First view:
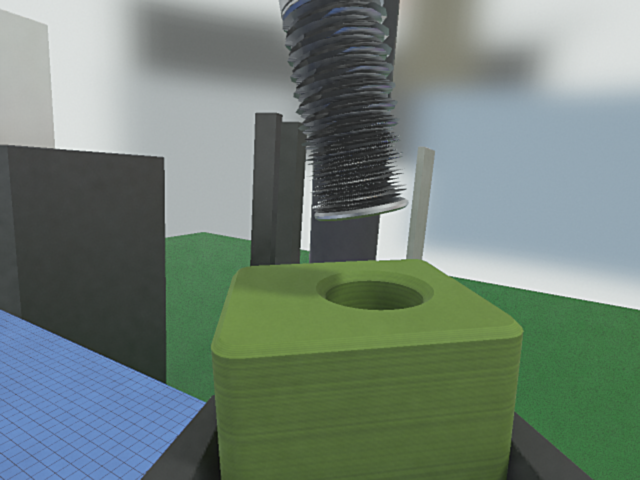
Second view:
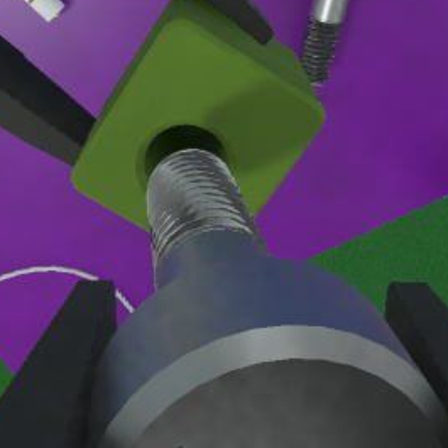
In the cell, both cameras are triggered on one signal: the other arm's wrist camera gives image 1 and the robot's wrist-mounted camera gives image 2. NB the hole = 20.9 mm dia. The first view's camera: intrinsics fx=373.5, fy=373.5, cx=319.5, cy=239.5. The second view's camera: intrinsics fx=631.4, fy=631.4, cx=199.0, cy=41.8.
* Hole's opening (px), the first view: (373, 287)
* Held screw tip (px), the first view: (361, 212)
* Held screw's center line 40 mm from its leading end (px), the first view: (331, 2)
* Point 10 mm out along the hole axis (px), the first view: (374, 241)
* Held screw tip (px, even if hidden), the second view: (190, 189)
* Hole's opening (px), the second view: (185, 167)
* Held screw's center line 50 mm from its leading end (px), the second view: (228, 328)
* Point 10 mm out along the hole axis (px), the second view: (184, 186)
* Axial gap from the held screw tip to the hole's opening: 16 mm
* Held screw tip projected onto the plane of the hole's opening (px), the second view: (192, 158)
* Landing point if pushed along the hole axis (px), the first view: (360, 287)

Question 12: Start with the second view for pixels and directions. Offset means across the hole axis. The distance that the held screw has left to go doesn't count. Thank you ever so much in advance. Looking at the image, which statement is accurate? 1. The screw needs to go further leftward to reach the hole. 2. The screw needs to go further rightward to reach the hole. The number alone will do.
1

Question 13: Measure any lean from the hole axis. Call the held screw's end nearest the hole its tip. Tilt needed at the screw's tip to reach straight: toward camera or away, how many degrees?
Toward, 5°

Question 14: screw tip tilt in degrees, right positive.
-7

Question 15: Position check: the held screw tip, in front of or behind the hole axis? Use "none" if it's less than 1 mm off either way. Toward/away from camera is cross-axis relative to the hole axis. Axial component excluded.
In front

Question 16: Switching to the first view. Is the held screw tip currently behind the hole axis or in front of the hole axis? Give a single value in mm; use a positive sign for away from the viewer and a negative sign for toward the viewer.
-1

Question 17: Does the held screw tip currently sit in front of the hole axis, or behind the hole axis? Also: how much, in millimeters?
In front, 1 mm
